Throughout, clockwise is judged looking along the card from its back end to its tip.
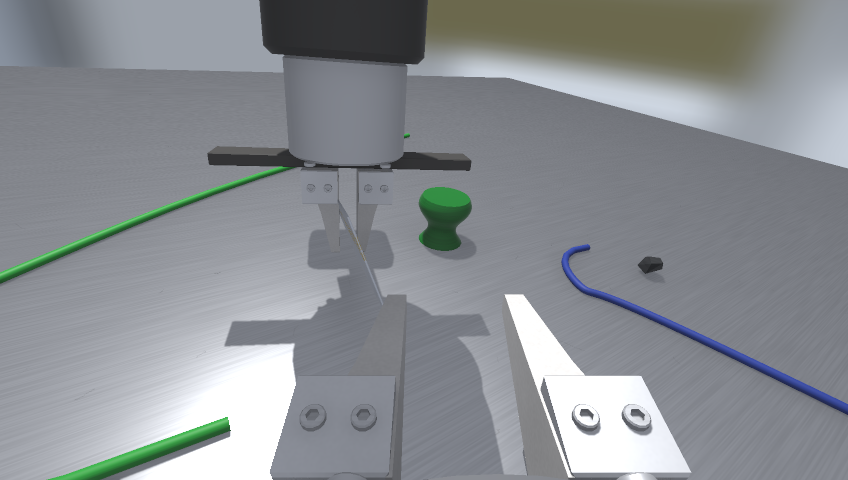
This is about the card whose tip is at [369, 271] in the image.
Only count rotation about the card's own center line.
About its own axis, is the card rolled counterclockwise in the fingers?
No
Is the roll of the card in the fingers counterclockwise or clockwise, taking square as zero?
Clockwise
